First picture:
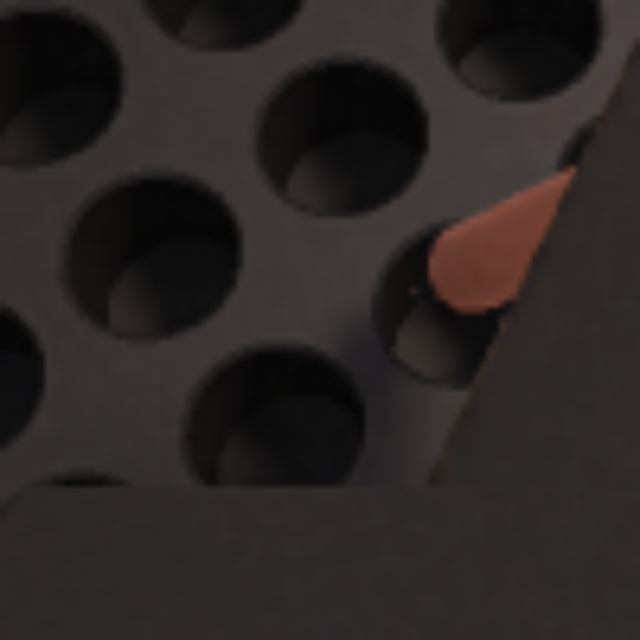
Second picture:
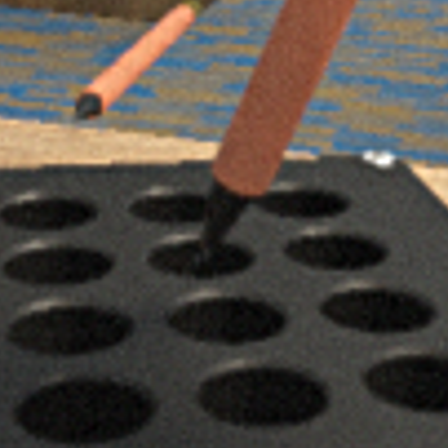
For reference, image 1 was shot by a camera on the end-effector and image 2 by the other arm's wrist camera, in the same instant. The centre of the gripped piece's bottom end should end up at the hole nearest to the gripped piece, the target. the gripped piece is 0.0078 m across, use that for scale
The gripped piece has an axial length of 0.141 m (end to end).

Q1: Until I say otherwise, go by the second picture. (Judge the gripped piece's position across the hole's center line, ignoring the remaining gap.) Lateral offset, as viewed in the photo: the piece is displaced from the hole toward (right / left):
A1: Left
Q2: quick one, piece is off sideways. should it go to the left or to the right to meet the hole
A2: to the right
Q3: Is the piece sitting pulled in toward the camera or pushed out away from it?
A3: Pushed out away from the camera, 1.1 mm.
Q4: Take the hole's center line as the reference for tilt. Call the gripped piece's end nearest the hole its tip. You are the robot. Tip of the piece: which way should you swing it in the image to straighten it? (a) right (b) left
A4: a
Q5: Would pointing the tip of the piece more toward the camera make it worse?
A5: No
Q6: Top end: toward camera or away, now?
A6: toward
